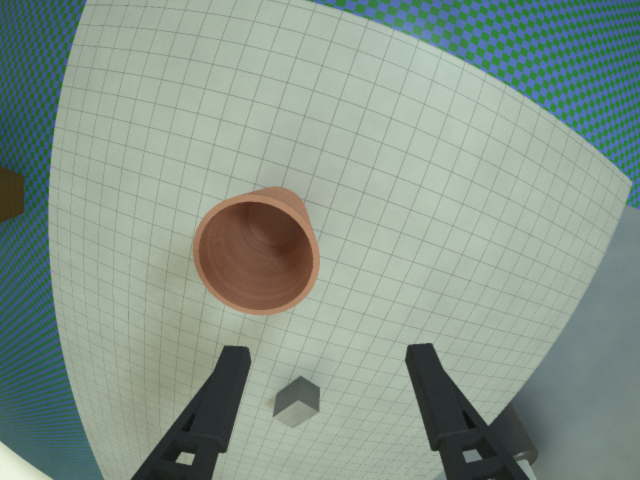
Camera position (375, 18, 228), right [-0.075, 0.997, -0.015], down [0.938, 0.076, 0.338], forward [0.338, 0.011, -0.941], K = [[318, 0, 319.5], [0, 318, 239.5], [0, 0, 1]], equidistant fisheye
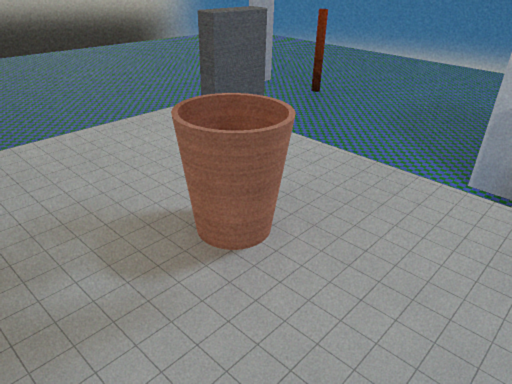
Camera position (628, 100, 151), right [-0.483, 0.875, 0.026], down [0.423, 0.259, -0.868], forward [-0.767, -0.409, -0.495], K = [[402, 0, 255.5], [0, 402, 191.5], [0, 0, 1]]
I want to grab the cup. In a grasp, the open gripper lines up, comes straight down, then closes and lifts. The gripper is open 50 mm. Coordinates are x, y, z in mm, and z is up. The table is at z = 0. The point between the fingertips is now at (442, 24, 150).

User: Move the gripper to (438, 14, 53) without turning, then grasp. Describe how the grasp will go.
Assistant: It's held firmly, and lifts cleanly.

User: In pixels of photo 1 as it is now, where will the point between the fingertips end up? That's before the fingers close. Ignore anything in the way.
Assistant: (310, 238)
